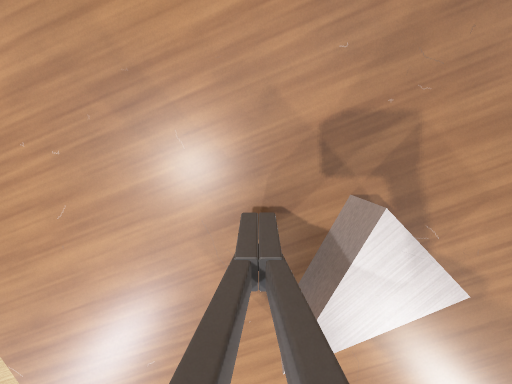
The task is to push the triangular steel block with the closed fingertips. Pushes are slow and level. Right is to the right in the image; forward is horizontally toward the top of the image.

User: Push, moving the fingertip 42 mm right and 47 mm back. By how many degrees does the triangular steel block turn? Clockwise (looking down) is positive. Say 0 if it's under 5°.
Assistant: -34
